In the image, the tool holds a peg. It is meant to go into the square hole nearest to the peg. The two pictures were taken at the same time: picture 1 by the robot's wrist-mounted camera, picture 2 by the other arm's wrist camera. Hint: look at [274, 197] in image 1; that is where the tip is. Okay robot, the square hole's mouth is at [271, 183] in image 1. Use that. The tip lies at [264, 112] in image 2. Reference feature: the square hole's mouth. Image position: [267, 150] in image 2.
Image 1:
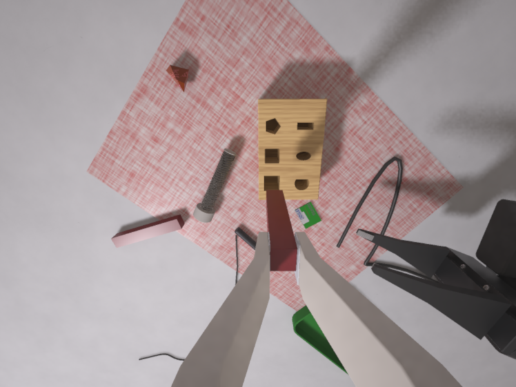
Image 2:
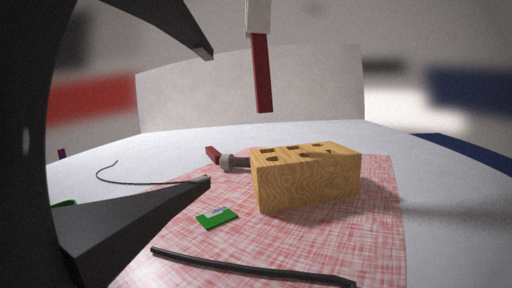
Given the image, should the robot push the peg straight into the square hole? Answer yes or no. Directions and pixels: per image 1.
Yes. It's lined up and straight, so guide it straight in.
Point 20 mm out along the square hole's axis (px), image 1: [272, 189]
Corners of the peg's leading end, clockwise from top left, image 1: [266, 189], [282, 189], [282, 205], [265, 205]
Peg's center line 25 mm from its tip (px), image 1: [275, 208]
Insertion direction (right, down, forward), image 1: [0.00, -0.37, 0.93]
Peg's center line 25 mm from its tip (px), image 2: [262, 88]
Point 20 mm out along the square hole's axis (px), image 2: [266, 132]
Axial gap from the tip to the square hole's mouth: 41.1 mm
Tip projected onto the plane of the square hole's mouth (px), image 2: [267, 150]
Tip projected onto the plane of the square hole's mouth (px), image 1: [272, 183]
